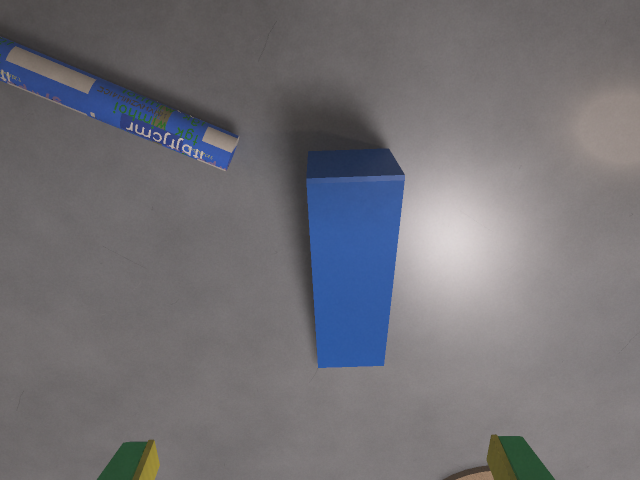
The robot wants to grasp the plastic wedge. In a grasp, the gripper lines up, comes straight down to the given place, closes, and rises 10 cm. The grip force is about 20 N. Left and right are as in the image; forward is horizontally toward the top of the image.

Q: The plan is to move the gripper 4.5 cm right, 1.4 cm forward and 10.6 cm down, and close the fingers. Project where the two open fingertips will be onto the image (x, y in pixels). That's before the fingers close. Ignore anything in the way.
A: [324, 234] and [512, 232]

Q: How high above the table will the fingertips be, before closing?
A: 1.0 cm

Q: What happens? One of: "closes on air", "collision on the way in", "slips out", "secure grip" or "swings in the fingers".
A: collision on the way in
